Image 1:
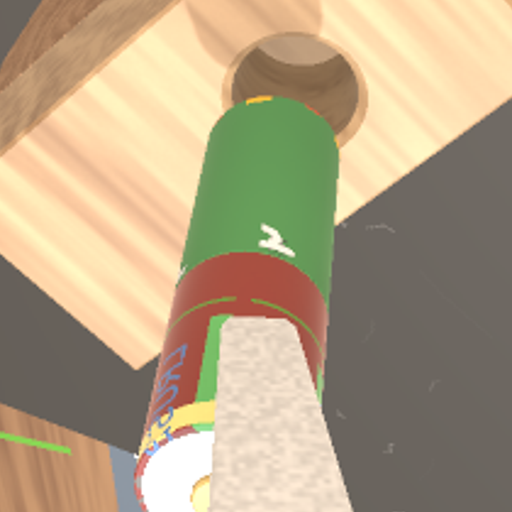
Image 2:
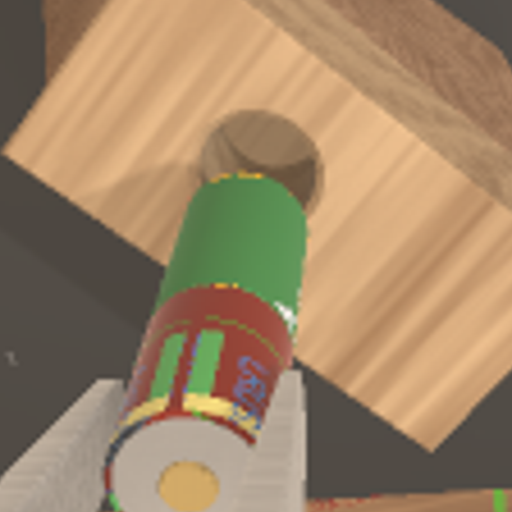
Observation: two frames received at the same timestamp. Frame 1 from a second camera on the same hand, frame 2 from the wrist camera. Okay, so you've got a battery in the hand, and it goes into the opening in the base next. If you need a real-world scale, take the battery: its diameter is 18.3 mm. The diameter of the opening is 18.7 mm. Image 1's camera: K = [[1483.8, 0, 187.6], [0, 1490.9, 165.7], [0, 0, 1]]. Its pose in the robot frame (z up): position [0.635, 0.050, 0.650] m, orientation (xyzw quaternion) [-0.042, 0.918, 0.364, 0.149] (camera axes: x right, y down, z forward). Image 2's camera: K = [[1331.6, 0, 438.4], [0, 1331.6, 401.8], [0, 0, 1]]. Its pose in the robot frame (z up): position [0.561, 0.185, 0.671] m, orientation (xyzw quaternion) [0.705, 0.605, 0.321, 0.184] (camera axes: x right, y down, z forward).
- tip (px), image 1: [273, 153]
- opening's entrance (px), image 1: [294, 98]
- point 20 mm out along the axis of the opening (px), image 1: [287, 169]
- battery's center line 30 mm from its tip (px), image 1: [253, 284]
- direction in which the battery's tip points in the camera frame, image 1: [0.13, -0.53, 0.84]
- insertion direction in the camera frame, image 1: [0.10, -0.52, 0.85]
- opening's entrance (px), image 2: [256, 175]
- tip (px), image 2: [246, 229]
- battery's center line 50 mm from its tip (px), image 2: [206, 408]
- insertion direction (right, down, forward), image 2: [-0.01, -0.51, 0.86]
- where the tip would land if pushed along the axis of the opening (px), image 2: [258, 188]
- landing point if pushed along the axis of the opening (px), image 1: [279, 96]
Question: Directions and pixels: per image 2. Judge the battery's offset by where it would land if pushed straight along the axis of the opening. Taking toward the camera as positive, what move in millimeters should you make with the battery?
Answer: 2.1 mm
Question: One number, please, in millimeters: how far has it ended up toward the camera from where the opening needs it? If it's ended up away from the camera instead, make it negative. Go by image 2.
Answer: -2.1 mm
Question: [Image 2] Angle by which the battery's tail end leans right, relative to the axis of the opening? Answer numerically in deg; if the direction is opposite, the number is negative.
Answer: 1
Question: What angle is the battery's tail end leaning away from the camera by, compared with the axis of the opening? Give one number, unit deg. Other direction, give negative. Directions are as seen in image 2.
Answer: 1
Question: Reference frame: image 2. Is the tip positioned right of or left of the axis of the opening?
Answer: right
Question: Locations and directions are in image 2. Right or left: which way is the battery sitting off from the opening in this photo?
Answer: right
